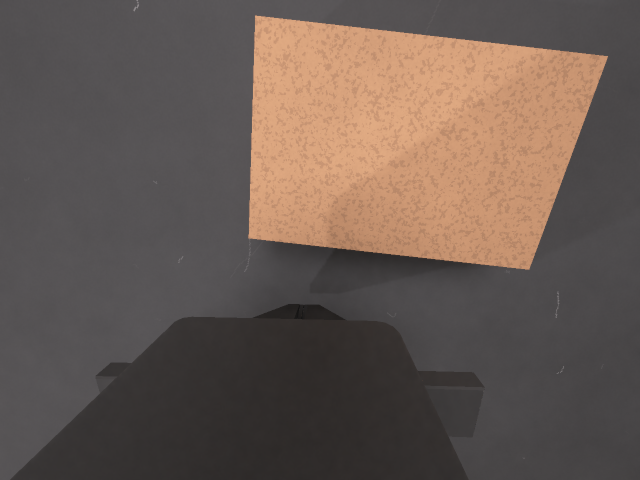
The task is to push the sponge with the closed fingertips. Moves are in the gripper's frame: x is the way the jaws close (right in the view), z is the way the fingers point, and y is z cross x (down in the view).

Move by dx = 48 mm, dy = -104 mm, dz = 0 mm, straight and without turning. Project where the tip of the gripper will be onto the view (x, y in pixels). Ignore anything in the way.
(428, 63)

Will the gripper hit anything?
Yes

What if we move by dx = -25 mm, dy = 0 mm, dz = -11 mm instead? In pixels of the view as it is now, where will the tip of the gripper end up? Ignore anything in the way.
(245, 319)

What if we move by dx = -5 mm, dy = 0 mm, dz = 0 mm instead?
(294, 307)

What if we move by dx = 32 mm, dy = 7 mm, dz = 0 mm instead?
(367, 321)

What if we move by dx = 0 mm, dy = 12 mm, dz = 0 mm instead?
(304, 328)
